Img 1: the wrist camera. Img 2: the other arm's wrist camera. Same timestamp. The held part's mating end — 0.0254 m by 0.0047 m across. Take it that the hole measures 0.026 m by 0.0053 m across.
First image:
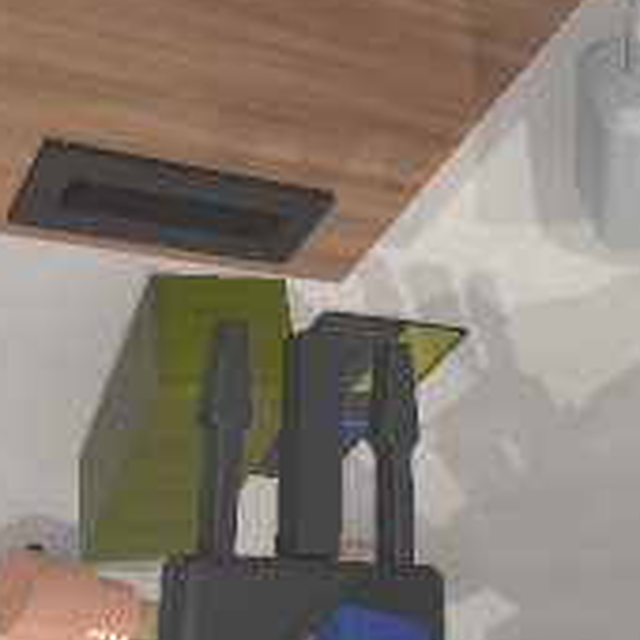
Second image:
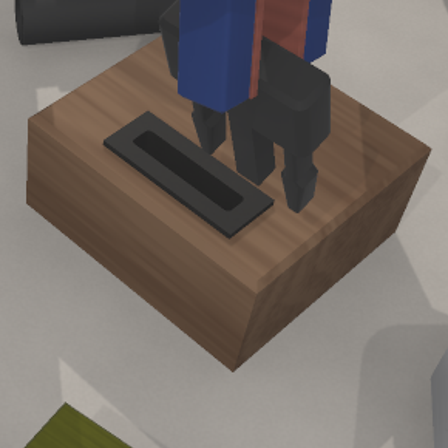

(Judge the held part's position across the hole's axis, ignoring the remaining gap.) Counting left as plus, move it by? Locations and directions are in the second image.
13 mm
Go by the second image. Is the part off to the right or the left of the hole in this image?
The right
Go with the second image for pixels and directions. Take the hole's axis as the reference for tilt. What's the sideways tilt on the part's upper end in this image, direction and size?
Left, 11.5°
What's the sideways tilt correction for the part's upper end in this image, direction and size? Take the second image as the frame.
Right, 11.5°
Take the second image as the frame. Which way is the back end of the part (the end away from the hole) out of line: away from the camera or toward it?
Toward it
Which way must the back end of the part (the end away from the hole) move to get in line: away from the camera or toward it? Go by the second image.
Away from the camera
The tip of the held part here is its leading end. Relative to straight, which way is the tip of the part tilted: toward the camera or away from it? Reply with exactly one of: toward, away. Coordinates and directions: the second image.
away
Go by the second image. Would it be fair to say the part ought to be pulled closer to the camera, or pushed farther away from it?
pushed
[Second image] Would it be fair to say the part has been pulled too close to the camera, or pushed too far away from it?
pulled
